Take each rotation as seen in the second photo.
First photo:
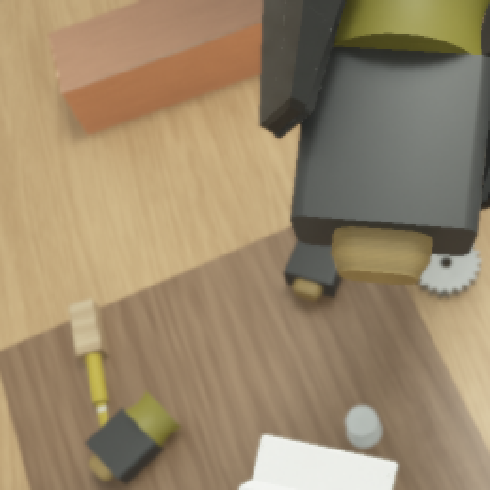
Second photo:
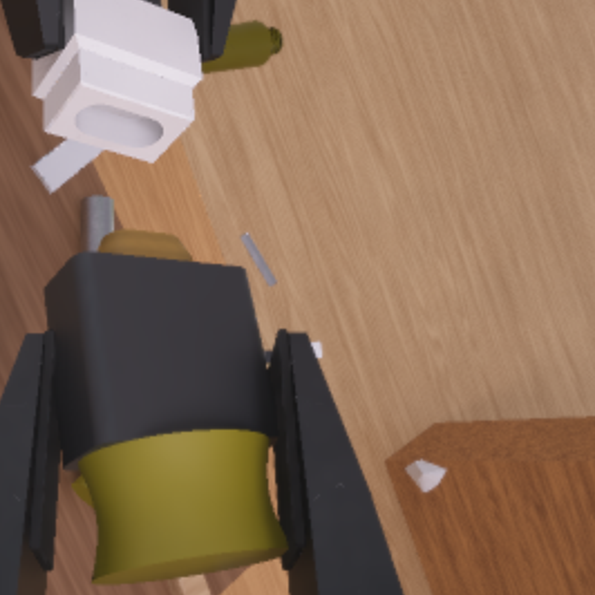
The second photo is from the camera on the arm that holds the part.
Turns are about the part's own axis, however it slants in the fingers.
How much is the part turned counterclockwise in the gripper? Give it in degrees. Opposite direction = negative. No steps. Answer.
-29

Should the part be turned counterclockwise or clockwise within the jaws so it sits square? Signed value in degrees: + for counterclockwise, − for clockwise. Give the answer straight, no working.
29
